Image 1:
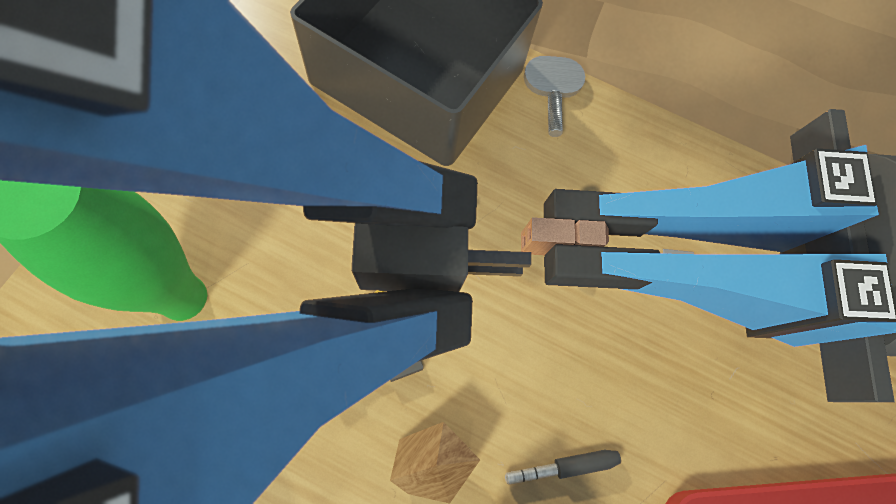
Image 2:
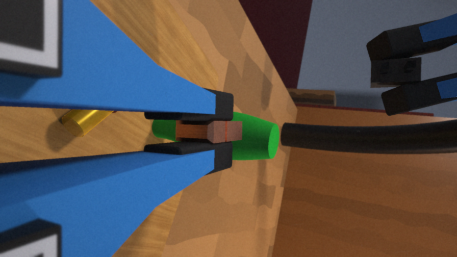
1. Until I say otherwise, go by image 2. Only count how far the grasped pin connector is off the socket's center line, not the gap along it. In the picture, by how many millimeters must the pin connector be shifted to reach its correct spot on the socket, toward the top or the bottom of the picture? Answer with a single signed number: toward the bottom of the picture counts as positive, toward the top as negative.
+23.2 mm

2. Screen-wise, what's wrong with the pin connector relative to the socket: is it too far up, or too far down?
It's too far up on the screen.

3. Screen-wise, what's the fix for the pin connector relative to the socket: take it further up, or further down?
Take it further down on the screen.

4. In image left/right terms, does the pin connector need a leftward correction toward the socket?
Yes
